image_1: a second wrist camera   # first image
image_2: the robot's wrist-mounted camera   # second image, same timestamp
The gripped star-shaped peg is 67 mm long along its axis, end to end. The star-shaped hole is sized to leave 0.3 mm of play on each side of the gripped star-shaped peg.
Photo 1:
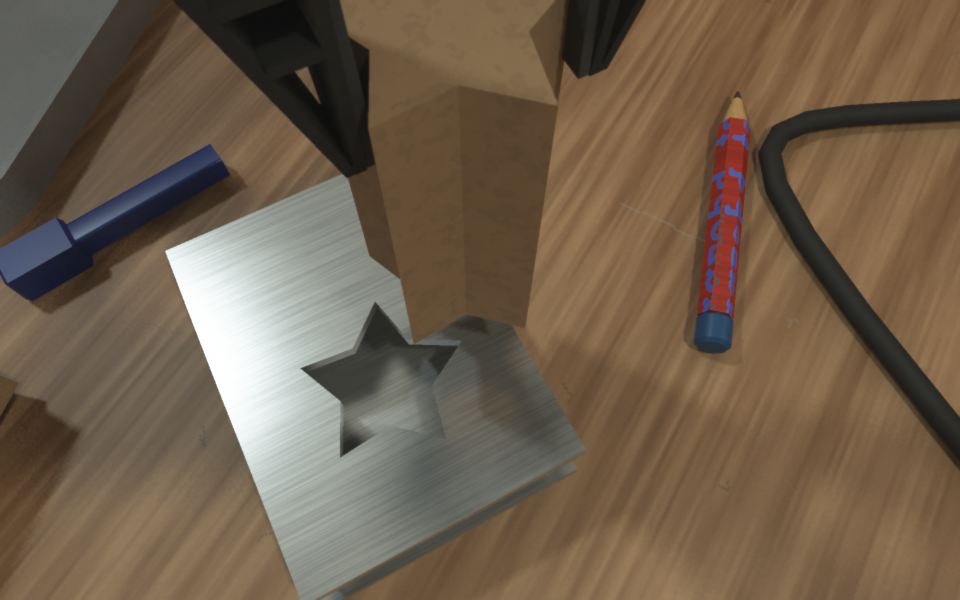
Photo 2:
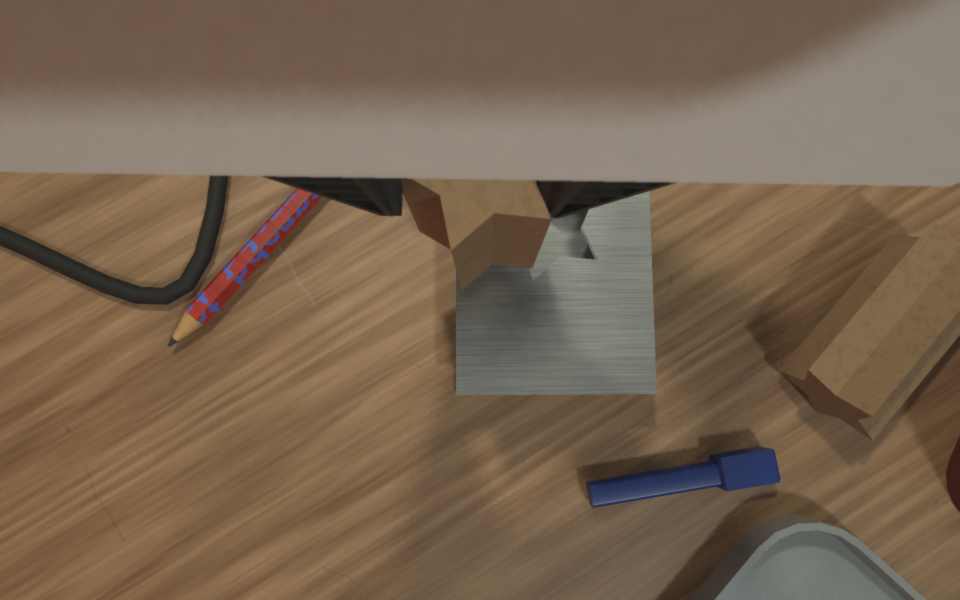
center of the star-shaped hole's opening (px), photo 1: (384,379)
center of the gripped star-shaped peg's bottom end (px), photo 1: (458,268)
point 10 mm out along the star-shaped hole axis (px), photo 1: (378,364)
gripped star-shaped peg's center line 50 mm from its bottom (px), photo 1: (450,111)
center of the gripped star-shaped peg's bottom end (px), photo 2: (481,232)
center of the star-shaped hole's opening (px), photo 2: (549,226)
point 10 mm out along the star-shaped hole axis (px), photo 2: (553,219)
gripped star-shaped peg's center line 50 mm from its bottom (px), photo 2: (480,188)
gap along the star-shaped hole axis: 22 mm
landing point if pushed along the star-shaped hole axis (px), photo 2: (480,245)
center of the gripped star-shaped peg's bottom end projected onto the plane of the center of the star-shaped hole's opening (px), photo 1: (463,311)
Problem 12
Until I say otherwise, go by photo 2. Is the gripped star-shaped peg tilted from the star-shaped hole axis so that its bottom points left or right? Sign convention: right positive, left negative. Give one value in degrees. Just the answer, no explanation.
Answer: 1.5
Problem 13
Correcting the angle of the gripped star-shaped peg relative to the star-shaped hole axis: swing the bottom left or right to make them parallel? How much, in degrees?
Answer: left, 1.5 degrees
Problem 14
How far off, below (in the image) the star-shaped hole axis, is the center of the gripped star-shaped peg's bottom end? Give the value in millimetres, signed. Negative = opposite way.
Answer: 7
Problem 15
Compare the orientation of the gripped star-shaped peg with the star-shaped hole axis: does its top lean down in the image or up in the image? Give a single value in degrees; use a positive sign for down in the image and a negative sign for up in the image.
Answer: -0.1
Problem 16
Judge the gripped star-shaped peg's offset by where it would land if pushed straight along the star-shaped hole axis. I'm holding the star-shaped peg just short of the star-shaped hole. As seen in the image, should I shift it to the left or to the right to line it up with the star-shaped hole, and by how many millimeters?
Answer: To the right, 24 mm
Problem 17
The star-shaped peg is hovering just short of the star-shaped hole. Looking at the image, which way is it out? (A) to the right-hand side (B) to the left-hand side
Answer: B
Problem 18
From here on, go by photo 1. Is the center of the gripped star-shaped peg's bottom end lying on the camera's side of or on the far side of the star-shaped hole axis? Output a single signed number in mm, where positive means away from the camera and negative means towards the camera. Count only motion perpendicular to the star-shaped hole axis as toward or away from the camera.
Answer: 12
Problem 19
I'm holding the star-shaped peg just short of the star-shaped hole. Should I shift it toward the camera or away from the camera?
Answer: I should shift it toward the camera.
